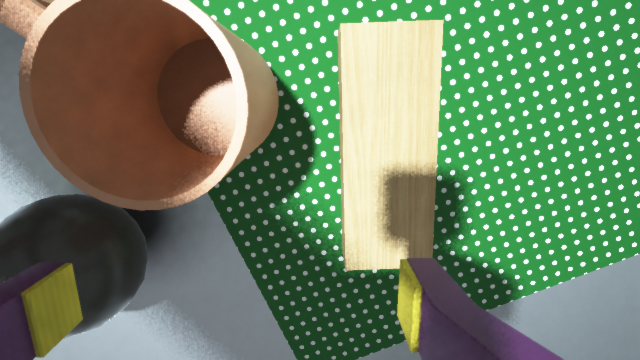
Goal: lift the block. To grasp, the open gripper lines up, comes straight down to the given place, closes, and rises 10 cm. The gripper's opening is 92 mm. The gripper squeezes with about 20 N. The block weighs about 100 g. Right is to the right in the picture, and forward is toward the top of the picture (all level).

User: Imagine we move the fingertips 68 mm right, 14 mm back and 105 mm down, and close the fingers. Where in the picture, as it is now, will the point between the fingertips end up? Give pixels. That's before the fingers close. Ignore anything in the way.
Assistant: (393, 212)

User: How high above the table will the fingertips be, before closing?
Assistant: 14 mm

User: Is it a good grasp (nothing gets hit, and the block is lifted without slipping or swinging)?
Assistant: Yes.
